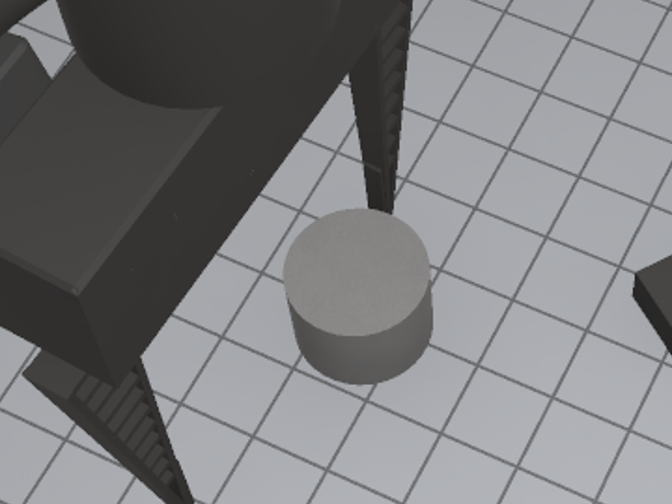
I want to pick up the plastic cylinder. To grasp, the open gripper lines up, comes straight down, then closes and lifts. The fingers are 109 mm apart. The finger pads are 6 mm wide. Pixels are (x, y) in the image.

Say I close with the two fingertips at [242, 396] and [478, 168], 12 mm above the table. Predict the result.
It's held firmly, and lifts cleanly.
